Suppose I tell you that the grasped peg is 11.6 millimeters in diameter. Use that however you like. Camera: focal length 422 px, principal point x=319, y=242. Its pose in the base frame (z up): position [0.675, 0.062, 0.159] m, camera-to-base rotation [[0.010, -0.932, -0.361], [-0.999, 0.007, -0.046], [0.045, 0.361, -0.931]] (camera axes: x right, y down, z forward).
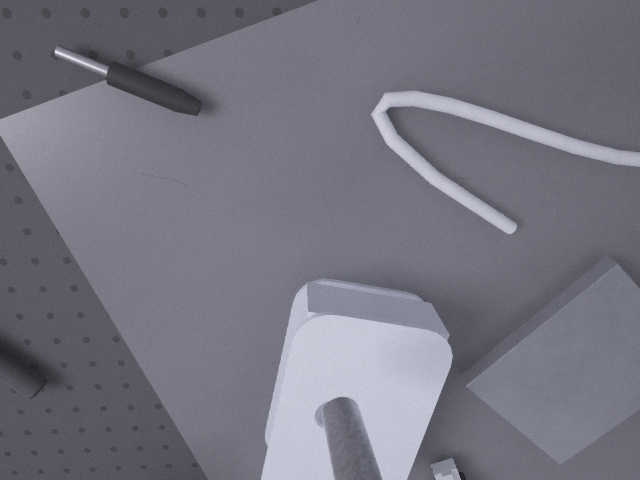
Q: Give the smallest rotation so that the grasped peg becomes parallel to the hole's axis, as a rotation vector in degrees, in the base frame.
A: [-4, -5, 0]
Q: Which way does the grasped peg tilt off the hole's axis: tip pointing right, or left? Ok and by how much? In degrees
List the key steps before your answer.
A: Tip at x=340, y=409
20 mm back along its center line: x=352, y=459
If it were straight, that would be at x=347, y=465
The difference has a component of 6.3 px right
At about 3.81 px/mm, that's 6.3 / 3.81 = 1.7 mm
Its tail end leans asin(1.7 / 20) = 5° that way, so its tip points left
Final answer: Left, 5°
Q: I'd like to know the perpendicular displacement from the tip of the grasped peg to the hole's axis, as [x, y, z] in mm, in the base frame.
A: [-29.1, -1.0, 0.0]
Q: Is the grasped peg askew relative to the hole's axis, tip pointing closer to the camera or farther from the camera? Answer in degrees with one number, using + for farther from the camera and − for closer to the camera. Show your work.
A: If it were straight, the grasped peg would be seen about 43° from end-on
It's seen about 39° from end-on
Its tail end leans 43 - 39 = 4° closer to the camera, so its tip points farther from the camera
Final answer: +4
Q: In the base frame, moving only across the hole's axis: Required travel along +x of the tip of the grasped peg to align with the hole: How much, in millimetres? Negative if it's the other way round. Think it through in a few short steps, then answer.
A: Move right ≈ -2.3 mm, along [0.11, -0.99, 0.00]
Move farther from the camera ≈ 29.0 mm, along [-0.99, -0.11, 0.00]
x: -2.3 × 0.11 + 29.0 × -0.99 = -29.0 mm
Final answer: -29.0
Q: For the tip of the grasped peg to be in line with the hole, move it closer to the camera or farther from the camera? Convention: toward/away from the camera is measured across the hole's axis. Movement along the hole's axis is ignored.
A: Farther
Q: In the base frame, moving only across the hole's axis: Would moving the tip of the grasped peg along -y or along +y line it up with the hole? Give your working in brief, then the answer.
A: Move right ≈ -2.3 mm, along [0.11, -0.99, 0.00]
Move farther from the camera ≈ 29.0 mm, along [-0.99, -0.11, 0.00]
y: -2.3 × -0.99 + 29.0 × -0.11 = -0.9 mm
Final answer: -y
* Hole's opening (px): x=334, y=415
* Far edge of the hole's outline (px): x=335, y=429
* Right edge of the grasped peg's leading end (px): x=353, y=407
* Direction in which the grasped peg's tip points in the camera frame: [-0.12, -0.27, 0.96]
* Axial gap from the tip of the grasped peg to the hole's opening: 28.0 mm
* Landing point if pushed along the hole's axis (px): x=333, y=354
